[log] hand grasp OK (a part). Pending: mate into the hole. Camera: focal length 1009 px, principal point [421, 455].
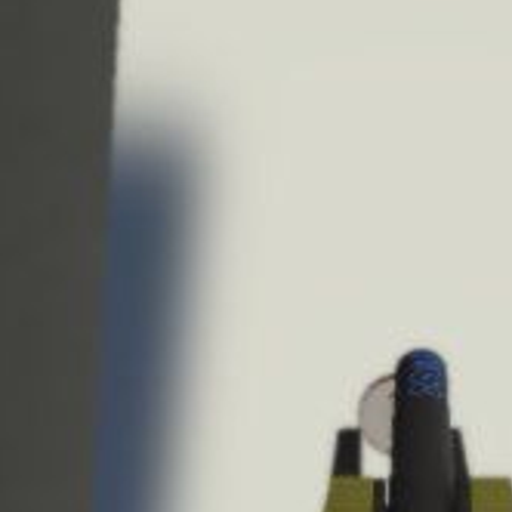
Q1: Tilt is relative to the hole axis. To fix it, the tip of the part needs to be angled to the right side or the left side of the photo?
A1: It needs to be angled to the left side.

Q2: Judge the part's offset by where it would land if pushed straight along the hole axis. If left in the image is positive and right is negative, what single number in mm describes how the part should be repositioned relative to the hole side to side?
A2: +2 mm

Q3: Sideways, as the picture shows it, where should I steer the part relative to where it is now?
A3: Further left

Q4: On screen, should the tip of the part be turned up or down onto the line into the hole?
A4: down

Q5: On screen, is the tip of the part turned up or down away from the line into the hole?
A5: up

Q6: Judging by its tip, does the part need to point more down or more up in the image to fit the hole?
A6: down

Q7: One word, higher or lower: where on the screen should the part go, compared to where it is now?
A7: lower

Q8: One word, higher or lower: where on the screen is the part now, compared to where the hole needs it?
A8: higher
